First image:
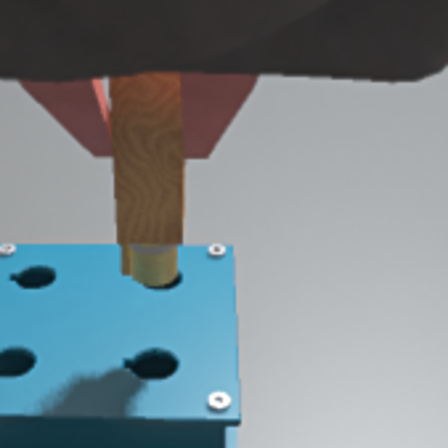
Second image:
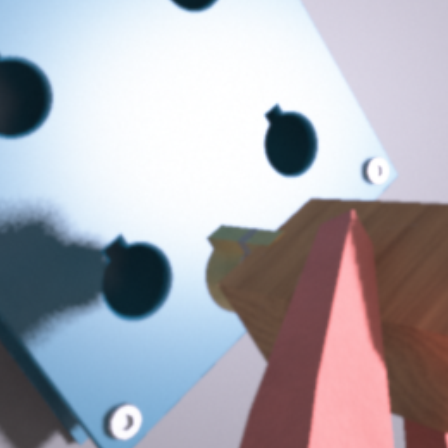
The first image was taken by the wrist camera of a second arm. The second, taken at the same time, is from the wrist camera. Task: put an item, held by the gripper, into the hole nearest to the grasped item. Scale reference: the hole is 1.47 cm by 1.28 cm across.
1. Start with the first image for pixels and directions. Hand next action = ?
Shift the item 6 mm closer to the camera. Then guide it straight in.
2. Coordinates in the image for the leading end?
(153, 273)
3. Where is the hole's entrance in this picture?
(154, 363)
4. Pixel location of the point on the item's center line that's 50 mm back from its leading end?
(150, 91)
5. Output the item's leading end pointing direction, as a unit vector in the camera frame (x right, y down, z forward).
[0.01, 0.72, 0.69]
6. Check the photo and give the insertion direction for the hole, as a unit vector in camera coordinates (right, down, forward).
[0.01, 0.72, 0.69]
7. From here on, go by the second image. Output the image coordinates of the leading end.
(237, 271)
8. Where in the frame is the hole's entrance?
(137, 281)
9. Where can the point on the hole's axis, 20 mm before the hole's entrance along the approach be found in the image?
(192, 294)
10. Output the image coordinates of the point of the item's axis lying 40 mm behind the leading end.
(411, 304)
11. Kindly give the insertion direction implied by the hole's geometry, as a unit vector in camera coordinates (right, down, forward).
[-0.60, 0.09, 0.79]
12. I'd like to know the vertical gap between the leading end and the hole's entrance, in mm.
25 mm
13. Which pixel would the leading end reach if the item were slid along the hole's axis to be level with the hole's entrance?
(163, 257)
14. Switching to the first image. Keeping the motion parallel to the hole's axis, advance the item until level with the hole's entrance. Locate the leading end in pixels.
(155, 349)
